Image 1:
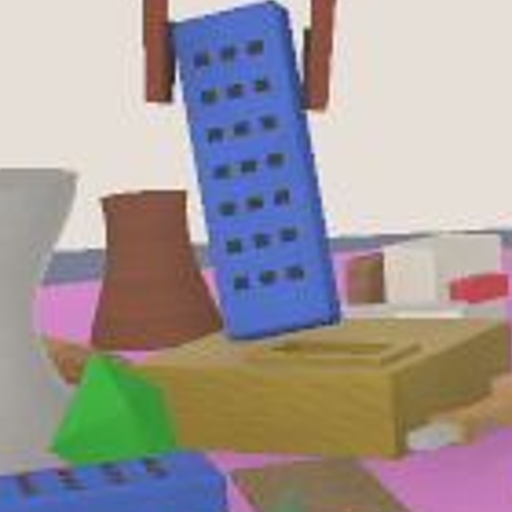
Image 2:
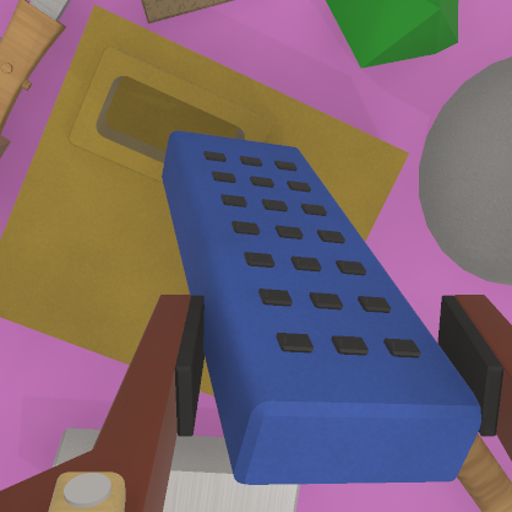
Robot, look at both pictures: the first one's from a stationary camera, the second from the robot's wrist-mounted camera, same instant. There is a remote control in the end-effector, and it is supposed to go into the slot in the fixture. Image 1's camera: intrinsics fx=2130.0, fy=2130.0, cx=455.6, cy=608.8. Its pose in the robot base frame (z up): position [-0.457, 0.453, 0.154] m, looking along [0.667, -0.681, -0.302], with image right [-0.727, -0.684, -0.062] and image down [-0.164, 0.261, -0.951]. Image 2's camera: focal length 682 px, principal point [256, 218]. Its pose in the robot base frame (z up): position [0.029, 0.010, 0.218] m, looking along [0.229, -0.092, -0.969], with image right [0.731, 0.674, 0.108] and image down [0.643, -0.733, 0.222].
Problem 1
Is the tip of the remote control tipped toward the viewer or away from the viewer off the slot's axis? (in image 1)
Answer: toward
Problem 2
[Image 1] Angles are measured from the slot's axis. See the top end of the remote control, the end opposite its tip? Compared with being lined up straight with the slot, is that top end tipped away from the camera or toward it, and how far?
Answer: Away from the camera, 15.8 degrees.
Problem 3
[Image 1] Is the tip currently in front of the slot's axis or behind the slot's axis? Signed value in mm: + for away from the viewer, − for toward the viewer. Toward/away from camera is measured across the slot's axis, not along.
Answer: 9.6
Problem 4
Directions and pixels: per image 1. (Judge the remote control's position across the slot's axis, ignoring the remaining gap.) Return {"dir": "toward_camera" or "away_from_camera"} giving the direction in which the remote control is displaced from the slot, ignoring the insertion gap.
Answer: {"dir": "away_from_camera"}
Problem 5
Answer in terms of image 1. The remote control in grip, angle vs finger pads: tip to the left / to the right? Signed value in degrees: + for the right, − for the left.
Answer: 12.6
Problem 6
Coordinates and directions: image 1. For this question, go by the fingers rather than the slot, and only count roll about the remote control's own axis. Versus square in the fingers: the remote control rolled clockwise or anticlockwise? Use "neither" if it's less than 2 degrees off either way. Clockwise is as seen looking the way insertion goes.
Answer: clockwise
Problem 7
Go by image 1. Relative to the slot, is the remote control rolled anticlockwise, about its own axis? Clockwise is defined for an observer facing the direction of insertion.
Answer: yes
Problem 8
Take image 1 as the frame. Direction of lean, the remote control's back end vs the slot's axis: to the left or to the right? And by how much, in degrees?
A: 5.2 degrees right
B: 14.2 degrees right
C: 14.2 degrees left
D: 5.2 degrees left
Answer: D
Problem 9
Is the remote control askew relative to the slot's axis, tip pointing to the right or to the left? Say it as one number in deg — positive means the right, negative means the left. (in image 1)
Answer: 5.2
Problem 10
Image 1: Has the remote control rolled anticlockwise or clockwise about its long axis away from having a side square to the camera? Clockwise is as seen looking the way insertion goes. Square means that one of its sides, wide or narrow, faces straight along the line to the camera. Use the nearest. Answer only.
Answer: clockwise
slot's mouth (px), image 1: [333, 347]
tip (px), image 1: [284, 332]
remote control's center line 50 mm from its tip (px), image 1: [257, 178]
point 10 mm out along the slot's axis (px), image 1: [330, 316]
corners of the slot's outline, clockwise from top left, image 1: [267, 351], [294, 340], [399, 343], [374, 354]
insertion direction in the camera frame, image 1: [0.06, 0.95, 0.30]
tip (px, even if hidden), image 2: [231, 163]
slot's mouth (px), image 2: [171, 131]
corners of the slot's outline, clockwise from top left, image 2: [117, 71], [249, 131], [223, 189], [91, 132]
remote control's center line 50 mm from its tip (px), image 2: [276, 258]
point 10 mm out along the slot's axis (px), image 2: [171, 135]
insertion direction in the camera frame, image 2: [-0.11, -0.22, 0.97]
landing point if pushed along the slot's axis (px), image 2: [229, 161]
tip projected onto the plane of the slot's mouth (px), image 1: [286, 345]
